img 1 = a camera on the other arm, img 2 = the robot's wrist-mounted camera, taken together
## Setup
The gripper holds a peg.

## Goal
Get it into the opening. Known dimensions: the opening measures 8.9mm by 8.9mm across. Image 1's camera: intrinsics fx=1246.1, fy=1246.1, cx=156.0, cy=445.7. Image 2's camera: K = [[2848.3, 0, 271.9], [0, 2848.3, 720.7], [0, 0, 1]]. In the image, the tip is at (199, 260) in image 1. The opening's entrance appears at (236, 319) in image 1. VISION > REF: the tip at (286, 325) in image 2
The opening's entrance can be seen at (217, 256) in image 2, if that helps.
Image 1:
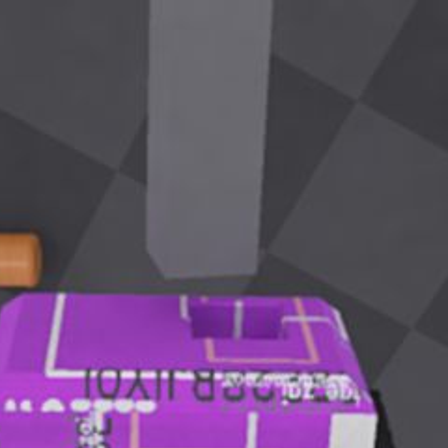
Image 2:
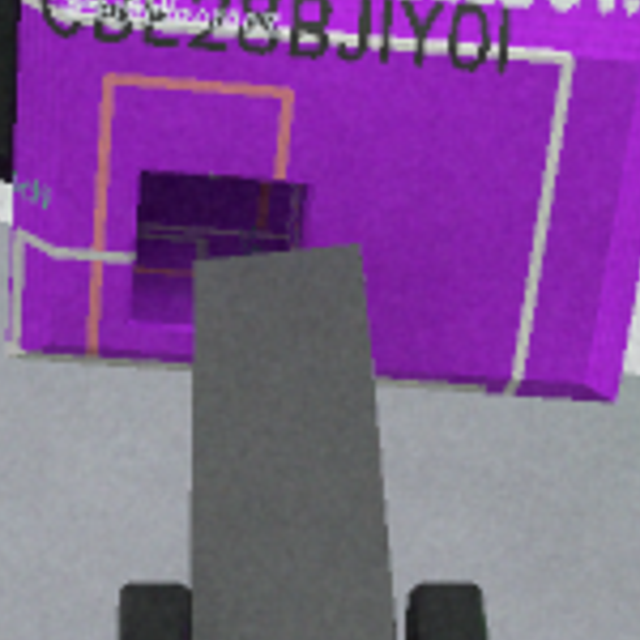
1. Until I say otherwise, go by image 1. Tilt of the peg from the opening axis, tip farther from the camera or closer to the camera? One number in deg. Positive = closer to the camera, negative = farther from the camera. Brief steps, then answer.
If it were straight, the peg would be seen about 71° from end-on
It's seen about 71° from end-on
Its back end leans 71 - 71 = 0°
=> 0
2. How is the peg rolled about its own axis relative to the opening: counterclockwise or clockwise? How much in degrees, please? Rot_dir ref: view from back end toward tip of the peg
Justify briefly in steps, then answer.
Across its tip, its midline runs from (155, 263) to (243, 258)
Matched to the opening, that would run from (154, 260) to (245, 261)
So it's rolled about 12° counterclockwise
=> 12° counterclockwise
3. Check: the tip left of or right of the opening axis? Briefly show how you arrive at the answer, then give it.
Tip at (199, 260), opening at (236, 319)
Gap along the axis ≈ 5.5 mm
Pushed straight in, it lands at (197, 315)
Its miss has a component of 39.2 px left
Scale that way ≈ 10.44 px/mm
Offset = 39.2 / 10.44 = 3.8 mm
=> Left
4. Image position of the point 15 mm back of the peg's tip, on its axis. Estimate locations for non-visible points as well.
(205, 99)
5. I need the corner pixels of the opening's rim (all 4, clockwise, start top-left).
(189, 302), (278, 303), (287, 338), (192, 337)
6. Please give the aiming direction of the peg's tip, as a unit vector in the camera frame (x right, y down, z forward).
[-0.02, 0.88, 0.47]
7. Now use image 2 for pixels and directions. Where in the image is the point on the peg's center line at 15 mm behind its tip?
(292, 475)
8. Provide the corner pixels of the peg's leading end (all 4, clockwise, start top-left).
(194, 260), (360, 243), (375, 388), (215, 405)
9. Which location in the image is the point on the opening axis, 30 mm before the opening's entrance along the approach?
(216, 561)
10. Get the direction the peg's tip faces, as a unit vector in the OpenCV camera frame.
[-0.01, -0.59, 0.81]
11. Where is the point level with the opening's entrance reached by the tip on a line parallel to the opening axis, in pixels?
(284, 276)
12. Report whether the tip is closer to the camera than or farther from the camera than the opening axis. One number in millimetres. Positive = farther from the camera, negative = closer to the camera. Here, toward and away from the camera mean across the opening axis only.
1.3
